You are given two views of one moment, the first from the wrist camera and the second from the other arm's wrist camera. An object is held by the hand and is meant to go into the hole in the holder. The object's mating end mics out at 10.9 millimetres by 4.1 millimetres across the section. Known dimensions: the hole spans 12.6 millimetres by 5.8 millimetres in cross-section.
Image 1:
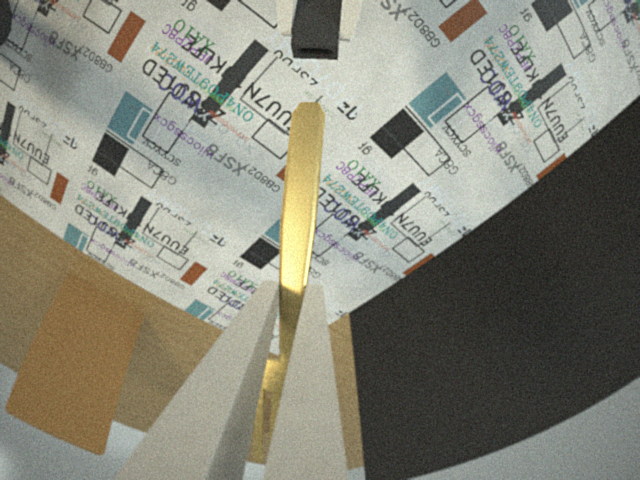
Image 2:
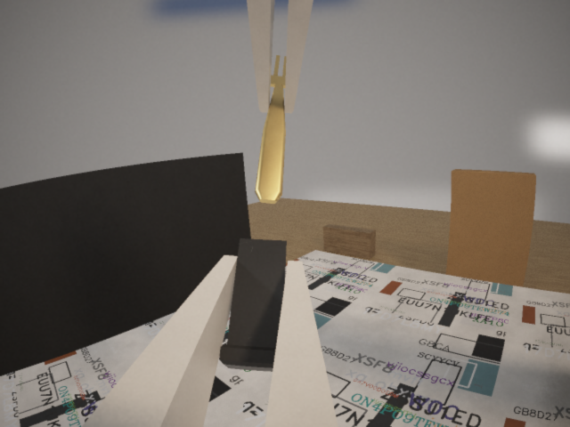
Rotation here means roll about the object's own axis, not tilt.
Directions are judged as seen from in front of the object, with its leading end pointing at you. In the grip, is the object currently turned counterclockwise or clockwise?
clockwise
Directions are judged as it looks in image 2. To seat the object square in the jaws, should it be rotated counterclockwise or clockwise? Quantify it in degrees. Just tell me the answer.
counterclockwise, 7°
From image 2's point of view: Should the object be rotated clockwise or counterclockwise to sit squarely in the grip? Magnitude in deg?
counterclockwise, 7°
